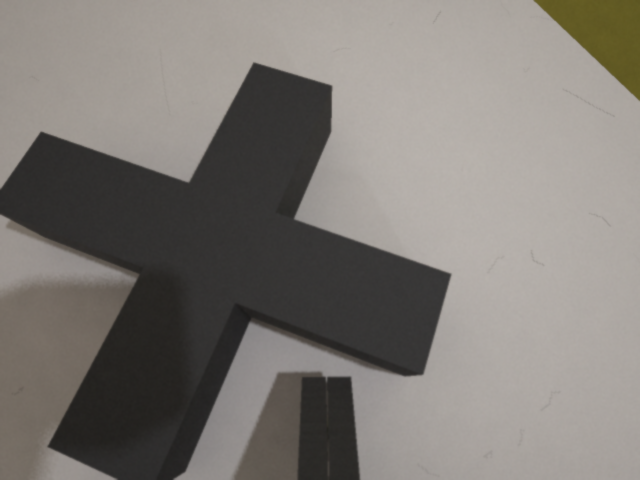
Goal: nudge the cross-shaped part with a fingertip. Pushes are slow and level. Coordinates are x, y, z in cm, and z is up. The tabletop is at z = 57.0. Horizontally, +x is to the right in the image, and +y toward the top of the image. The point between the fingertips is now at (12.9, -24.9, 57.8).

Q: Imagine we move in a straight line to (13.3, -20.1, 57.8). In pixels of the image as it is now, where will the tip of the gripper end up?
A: (340, 229)

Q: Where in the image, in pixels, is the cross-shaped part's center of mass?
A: (221, 253)

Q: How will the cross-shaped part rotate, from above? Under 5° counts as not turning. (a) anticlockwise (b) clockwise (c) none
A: a
